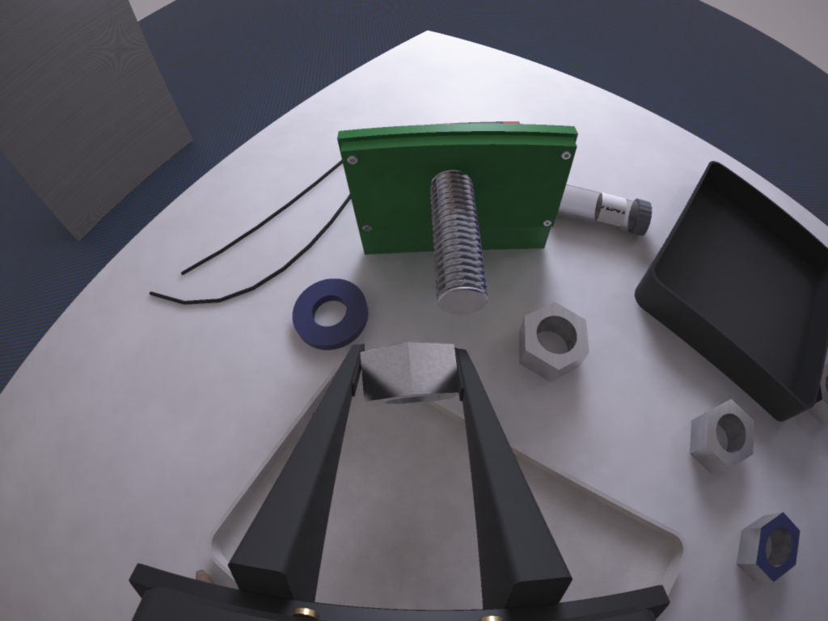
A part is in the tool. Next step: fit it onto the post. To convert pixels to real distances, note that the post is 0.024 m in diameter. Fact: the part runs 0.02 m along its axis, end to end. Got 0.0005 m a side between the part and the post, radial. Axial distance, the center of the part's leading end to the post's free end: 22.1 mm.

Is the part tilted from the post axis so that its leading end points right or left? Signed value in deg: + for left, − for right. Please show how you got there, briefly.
Leading end at [406, 353]
20 mm back along its center line: [411, 399]
If it were straight, that would be at [407, 397]
The difference has a component of 3.5 px right
At about 2.38 px/mm, that's 3.5 / 2.38 = 1.5 mm
Its back end leans asin(1.5 / 20) = 4° that way, so its leading end points left
Final answer: 4

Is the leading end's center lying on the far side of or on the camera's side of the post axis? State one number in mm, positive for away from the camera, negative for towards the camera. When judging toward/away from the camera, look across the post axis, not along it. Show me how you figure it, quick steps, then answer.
Leading end at [406, 353], post at [462, 303]
Gap along the axis ≈ 22.1 mm
Pushed straight on, it lands at [406, 309]
Its miss has a component of 3.4 px away from the camera
Scale that way ≈ 1.11 px/mm
Offset = 3.4 / 1.11 = 3.1 mm
Final answer: 3.1

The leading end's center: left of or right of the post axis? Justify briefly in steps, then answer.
Leading end at [406, 353], post at [462, 303]
Gap along the axis ≈ 22.1 mm
Pushed straight on, it lands at [406, 309]
Its miss has a component of 56.6 px left
Scale that way ≈ 2.21 px/mm
Offset = 56.6 / 2.21 = 25.6 mm
Final answer: Left

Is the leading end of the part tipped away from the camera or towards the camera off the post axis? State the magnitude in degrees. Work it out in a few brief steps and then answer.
Leading end at [406, 353]
20 mm back along its center line: [411, 399]
If it were straight, that would be at [407, 397]
The difference has a component of 3.1 px away from the camera
At about 0.74 px/mm, that's 3.1 / 0.74 = 4.2 mm
Its back end leans asin(4.2 / 20) = 12° that way, so its leading end points towards the camera
Final answer: 12° towards
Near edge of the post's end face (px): [463, 290]
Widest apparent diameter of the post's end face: 48 px
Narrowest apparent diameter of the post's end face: 24 px
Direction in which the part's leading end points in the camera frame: [-0.10, -0.95, 0.29]
